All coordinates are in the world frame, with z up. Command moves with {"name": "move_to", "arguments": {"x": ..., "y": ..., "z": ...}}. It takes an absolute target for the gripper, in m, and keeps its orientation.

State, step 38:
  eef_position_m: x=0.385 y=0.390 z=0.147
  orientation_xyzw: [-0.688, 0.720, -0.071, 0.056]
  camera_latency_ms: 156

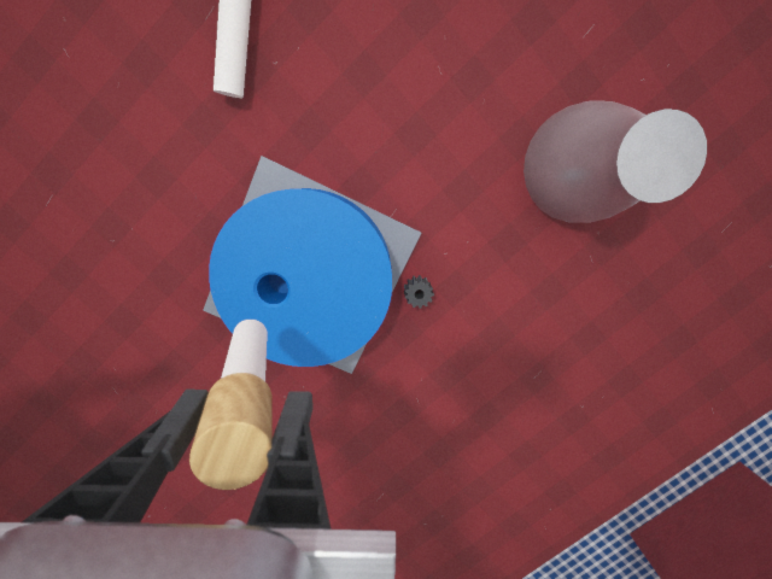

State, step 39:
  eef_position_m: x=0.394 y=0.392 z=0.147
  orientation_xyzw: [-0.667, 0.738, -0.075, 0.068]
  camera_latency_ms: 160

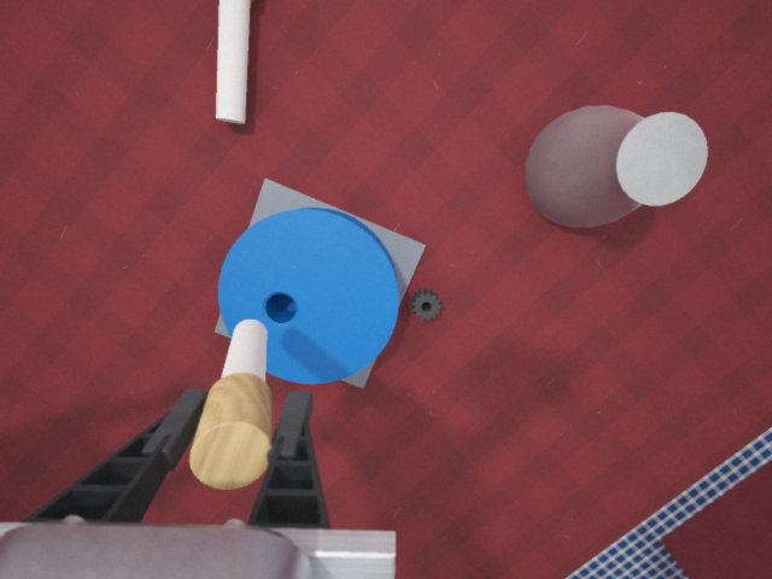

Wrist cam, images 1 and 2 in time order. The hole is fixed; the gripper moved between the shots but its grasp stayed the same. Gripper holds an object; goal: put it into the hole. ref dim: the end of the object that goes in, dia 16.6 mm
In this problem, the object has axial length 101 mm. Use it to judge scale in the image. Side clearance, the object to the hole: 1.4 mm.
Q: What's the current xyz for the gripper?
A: x=0.394 y=0.392 z=0.147
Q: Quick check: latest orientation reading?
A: [-0.667, 0.738, -0.075, 0.068]
